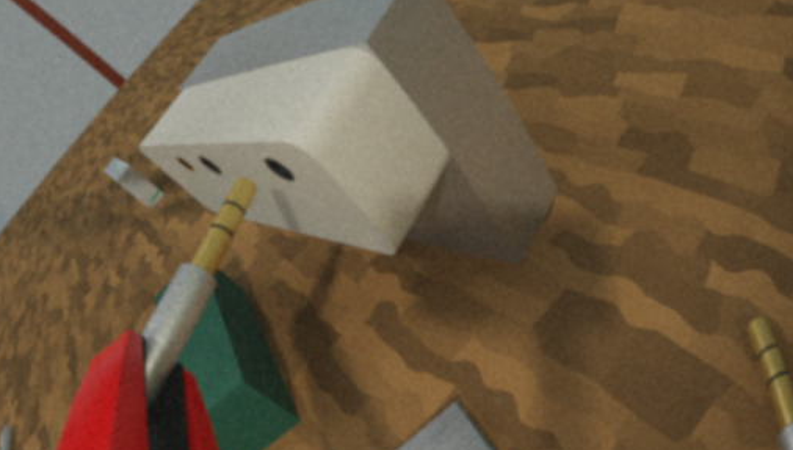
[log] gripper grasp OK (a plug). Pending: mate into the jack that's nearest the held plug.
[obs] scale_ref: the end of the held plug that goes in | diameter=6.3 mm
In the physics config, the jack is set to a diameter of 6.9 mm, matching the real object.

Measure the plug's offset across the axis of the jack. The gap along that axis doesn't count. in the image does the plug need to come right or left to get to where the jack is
right
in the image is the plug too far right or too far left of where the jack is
too far left
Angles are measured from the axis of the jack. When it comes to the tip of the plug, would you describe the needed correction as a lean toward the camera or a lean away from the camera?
Toward
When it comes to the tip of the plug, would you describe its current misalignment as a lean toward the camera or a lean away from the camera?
Away
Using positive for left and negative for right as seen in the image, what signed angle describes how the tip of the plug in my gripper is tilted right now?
7°
